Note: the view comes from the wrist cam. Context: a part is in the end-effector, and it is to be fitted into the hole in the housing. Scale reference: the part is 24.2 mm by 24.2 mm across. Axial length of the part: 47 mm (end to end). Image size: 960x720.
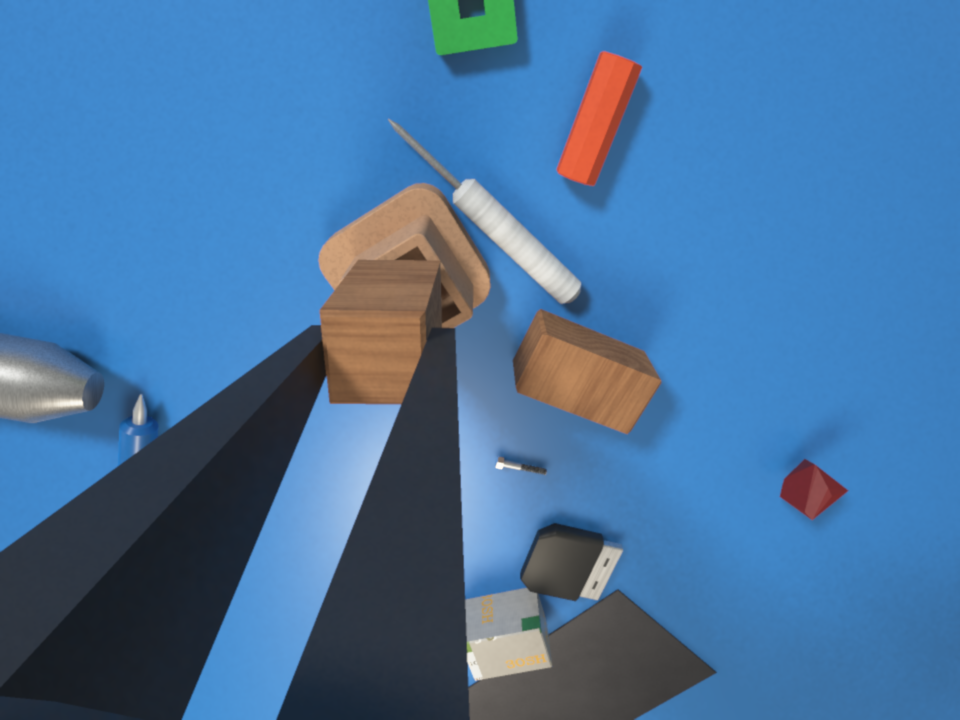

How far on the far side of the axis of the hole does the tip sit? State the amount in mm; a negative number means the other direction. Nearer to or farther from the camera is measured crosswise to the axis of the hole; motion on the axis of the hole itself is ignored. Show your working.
Tip at (401, 298), hole at (406, 299)
Gap along the axis ≈ 2.6 mm
Pushed straight in, it lands at (402, 295)
Its miss has a component of 3.4 px to the near side
Scale that way ≈ 3.03 px/mm
Offset = 3.4 / 3.03 = 1.1 mm
Final answer: -1.1
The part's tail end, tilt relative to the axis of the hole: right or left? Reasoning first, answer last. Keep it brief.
Tip at (401, 298)
30 mm back along its center line: (386, 334)
If it were straight, that would be at (388, 338)
The difference has a component of 3.3 px left
At about 3.9 px/mm, that's 3.3 / 3.9 = 0.8 mm
Its tail end leans asin(0.8 / 30) = 2° that way, so its tip points right
Final answer: Left
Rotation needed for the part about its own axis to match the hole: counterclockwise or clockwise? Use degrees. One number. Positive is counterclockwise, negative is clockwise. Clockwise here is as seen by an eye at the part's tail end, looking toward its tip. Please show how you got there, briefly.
Across its tip, its midline runs from (365, 297) to (437, 298)
Matched to the hole, that would run from (372, 315) to (431, 280)
So it's rolled about 31° clockwise
Final answer: 31
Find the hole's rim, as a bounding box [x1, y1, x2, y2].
[349, 245, 461, 349]
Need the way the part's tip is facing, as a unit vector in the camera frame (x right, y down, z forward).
[0.02, -0.41, 0.91]
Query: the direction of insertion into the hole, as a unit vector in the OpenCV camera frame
[0.00, -0.44, 0.90]
